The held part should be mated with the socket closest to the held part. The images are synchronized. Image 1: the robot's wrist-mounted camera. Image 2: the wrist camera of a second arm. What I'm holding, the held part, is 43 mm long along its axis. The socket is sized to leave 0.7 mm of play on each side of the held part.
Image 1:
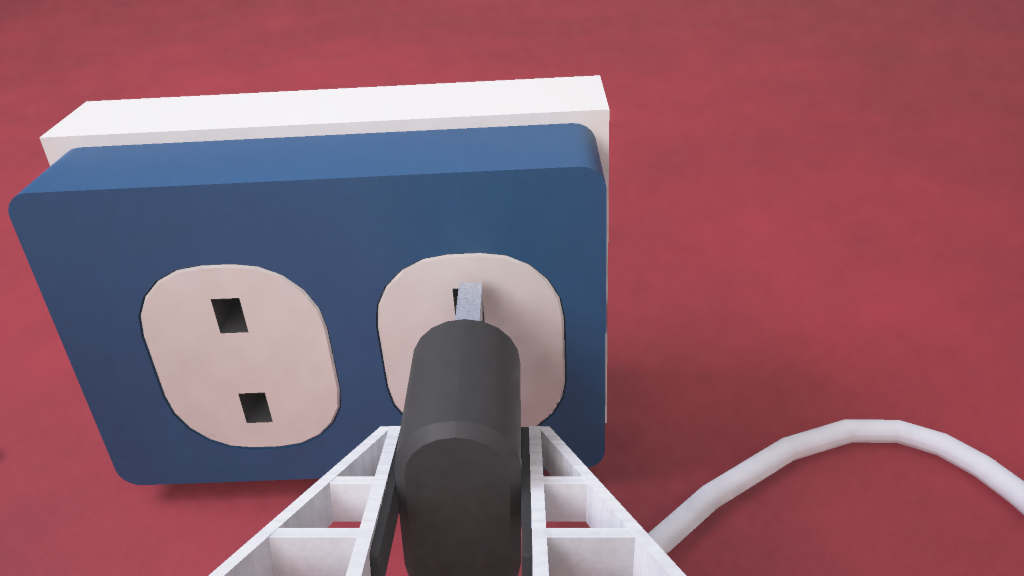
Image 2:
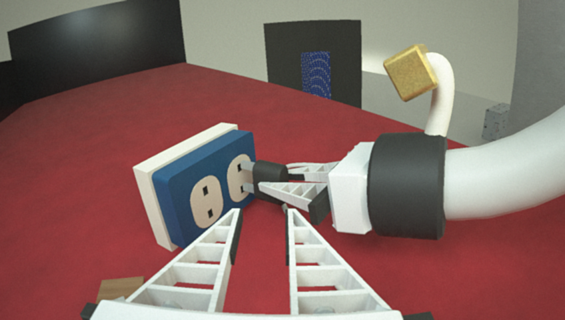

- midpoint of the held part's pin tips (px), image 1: (472, 345)
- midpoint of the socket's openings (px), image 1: (473, 353)
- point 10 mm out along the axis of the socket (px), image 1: (471, 387)
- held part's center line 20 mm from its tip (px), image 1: (467, 417)
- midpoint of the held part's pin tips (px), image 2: (242, 175)
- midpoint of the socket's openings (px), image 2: (241, 178)
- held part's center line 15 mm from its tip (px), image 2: (256, 178)
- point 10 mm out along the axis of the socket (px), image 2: (249, 180)
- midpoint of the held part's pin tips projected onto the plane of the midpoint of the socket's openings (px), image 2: (240, 174)
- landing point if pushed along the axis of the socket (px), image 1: (473, 338)
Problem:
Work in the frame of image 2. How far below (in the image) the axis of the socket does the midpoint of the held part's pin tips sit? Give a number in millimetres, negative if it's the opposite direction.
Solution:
-3
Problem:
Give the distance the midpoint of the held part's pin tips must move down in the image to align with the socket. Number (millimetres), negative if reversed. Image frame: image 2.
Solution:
3
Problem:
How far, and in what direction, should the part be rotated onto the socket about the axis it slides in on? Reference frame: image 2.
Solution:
3 degrees counterclockwise
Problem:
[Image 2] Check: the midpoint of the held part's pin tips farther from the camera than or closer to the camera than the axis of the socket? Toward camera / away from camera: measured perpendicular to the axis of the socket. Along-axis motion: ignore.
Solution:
closer
